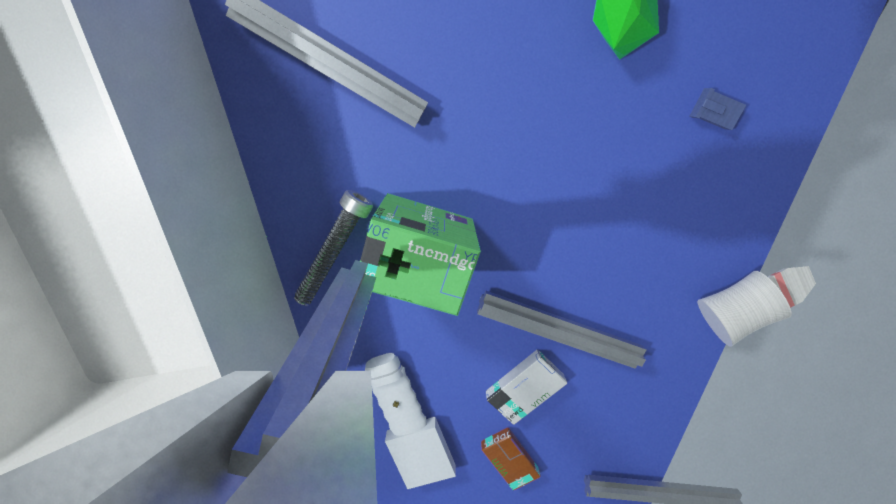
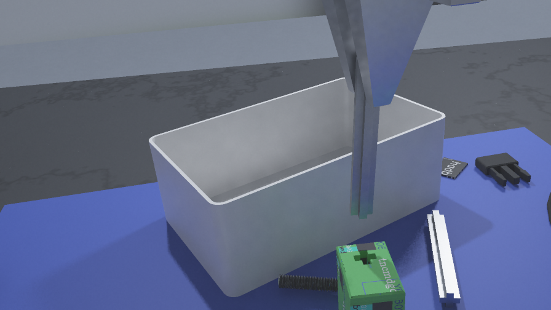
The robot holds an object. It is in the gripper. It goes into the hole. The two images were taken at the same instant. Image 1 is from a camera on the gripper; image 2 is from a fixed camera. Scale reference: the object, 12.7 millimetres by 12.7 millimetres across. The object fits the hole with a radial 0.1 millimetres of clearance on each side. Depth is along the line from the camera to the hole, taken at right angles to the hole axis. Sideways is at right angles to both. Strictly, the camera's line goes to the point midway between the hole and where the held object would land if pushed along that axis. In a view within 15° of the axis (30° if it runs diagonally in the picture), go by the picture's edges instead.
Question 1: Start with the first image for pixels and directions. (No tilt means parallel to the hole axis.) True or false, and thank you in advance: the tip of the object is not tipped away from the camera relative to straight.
False
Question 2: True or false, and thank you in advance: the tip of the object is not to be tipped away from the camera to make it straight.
True
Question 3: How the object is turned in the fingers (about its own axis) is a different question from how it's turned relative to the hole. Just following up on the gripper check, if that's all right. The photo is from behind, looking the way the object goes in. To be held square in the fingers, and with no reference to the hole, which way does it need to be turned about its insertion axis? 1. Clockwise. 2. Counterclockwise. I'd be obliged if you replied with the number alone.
2
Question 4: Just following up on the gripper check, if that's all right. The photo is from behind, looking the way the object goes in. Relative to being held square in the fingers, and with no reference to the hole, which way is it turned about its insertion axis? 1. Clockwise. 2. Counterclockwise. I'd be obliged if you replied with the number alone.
1
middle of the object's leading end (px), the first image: (357, 278)
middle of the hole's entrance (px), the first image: (394, 264)
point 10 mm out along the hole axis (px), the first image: (392, 272)
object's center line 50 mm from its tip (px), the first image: (328, 342)
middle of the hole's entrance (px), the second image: (365, 257)
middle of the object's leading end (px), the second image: (360, 212)
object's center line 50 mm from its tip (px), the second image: (365, 136)
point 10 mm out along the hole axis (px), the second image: (365, 243)
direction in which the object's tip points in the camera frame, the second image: [0.03, 0.88, 0.48]
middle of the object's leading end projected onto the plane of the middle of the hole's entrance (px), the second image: (361, 245)
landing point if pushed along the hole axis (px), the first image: (368, 256)
